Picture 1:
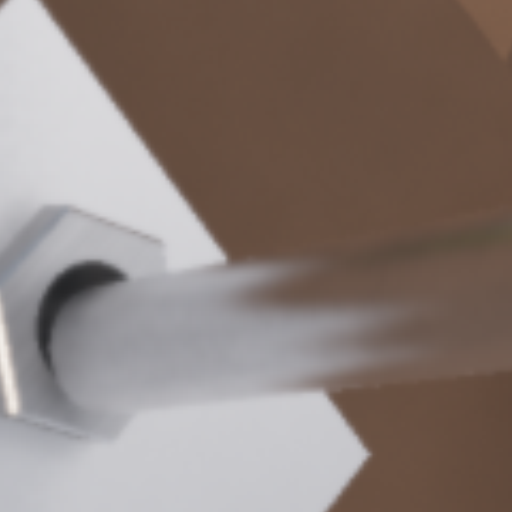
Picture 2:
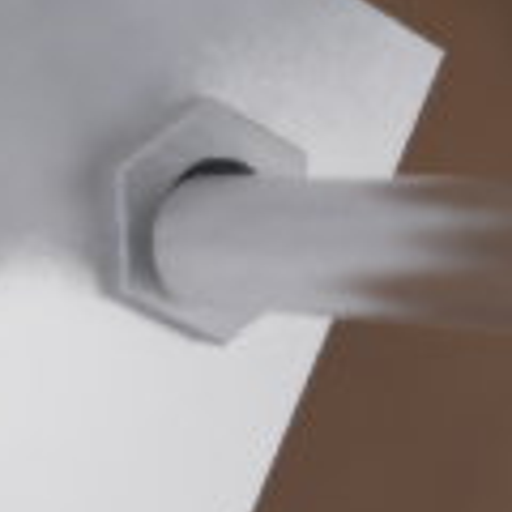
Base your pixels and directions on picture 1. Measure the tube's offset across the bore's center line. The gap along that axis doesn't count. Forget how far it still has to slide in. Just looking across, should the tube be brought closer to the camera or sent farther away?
closer

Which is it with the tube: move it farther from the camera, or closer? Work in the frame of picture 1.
Move it closer to the camera, 0.8 mm.

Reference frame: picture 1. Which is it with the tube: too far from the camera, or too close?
Too far from the camera, 0.8 mm.

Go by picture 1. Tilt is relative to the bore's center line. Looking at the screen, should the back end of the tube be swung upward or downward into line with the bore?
downward

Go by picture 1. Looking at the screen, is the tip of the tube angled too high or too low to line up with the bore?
Too low

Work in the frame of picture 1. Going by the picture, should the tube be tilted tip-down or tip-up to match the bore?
tip-up

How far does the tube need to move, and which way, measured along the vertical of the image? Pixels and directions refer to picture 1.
1.8 mm toward the top
